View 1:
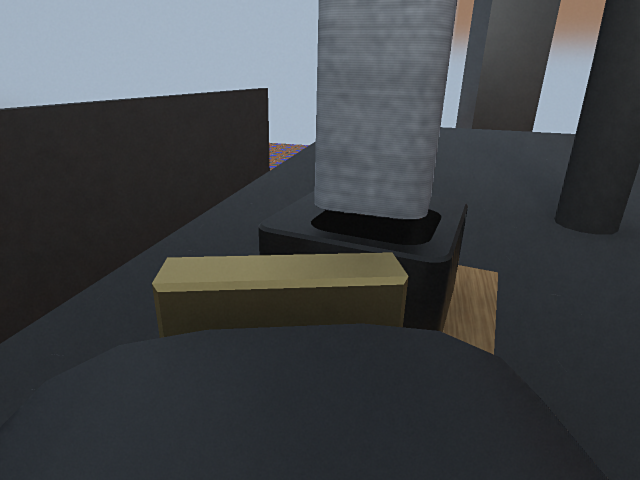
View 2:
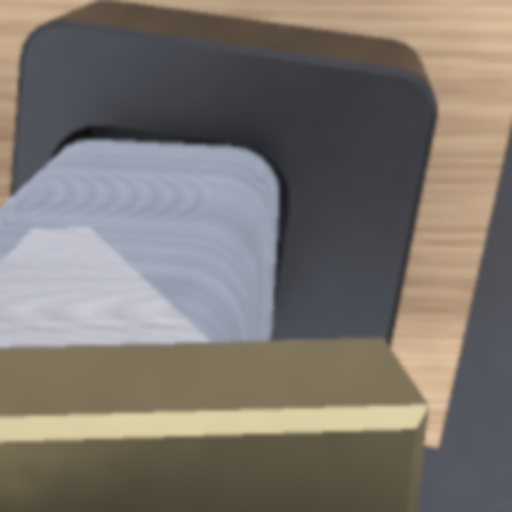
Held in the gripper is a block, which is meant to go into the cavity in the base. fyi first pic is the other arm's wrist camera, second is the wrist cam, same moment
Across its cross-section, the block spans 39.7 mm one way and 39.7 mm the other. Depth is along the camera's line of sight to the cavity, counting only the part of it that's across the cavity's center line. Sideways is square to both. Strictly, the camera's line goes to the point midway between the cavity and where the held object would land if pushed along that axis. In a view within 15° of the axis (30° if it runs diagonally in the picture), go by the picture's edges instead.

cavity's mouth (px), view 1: [378, 218]
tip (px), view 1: [375, 199]
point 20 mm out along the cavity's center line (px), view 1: [382, 166]
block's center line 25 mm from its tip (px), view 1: [380, 131]
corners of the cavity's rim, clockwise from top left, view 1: [301, 227], [344, 196], [445, 210], [426, 249]
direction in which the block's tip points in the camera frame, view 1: [-0.03, 0.92, 0.38]
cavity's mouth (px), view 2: [159, 253]
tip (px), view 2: [161, 255]
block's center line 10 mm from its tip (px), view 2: [151, 273]
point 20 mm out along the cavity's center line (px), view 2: [140, 289]
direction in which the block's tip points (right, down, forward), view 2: [0.14, -0.34, 0.93]
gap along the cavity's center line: 7 mm
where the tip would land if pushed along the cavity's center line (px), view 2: [167, 243]
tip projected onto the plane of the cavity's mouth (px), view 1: [373, 216]
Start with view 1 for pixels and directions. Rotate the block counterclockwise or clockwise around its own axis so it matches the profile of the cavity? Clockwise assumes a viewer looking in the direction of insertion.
clockwise
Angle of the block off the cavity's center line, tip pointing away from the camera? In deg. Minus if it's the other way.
0
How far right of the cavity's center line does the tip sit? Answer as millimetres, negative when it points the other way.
-2
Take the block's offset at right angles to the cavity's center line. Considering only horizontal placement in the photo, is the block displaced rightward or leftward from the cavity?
It's displaced leftward.
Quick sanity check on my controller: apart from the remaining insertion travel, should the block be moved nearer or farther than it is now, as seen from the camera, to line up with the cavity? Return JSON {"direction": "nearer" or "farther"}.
{"direction": "nearer"}
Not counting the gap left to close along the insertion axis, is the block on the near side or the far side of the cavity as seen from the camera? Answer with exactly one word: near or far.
far
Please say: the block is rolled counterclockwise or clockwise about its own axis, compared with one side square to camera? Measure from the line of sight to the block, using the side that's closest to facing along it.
clockwise
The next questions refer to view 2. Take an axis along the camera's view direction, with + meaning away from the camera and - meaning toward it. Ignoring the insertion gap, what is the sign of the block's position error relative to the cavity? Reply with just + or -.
-
